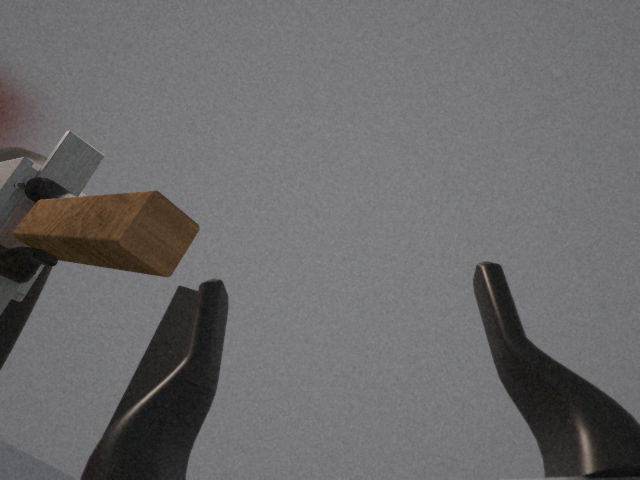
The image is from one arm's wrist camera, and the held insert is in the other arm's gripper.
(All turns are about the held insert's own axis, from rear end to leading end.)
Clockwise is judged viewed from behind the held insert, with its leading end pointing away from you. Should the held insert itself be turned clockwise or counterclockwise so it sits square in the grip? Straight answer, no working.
clockwise
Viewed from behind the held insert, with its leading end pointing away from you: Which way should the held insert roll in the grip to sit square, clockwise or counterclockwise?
clockwise
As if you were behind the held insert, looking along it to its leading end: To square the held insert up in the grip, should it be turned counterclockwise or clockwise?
clockwise
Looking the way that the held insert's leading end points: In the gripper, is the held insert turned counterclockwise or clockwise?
counterclockwise
